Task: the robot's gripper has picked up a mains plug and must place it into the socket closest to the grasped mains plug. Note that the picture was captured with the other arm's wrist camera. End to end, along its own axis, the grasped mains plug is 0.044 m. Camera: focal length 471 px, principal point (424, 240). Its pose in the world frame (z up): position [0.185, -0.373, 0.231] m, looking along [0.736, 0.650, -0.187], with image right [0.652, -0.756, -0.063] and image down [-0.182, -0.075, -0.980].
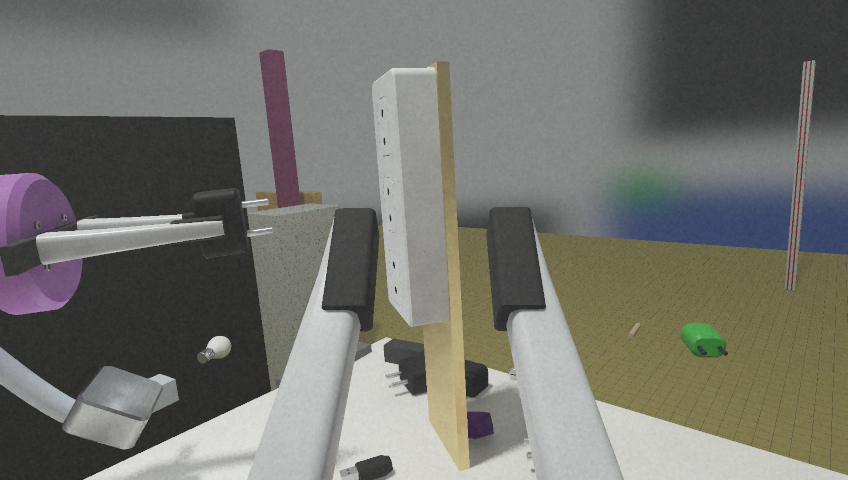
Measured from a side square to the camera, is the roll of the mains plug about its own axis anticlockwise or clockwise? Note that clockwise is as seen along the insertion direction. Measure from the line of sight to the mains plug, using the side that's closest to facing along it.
Clockwise
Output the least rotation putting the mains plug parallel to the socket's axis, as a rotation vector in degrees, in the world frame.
[1, 2, 0]
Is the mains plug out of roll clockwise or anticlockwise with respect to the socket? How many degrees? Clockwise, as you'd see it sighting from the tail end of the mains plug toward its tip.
Clockwise, 1 degree
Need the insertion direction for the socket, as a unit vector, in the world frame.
[0.85, -0.53, 0.00]
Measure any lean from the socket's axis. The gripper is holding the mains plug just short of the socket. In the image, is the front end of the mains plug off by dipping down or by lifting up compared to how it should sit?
up
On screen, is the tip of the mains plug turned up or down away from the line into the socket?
up
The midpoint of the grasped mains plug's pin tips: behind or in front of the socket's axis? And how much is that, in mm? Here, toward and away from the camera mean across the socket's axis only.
Hard to tell from this view: probably between 11.0 mm in front and 3.0 mm behind. A closer look or another angle would help.
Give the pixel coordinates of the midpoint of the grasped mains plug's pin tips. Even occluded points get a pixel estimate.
(270, 215)
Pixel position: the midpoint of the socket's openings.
(389, 204)
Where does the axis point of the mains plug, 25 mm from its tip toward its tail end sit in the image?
(230, 221)
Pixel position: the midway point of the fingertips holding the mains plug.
(227, 222)
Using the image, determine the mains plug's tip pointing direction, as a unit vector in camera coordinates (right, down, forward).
[0.95, -0.15, 0.28]
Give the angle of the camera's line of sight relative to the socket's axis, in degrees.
77 degrees
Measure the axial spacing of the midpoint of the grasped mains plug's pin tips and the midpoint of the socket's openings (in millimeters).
80.6 mm
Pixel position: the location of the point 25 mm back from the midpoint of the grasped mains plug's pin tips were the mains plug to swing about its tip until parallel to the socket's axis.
(230, 219)
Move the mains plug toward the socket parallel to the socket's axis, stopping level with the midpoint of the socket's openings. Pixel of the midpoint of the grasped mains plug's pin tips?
(389, 204)
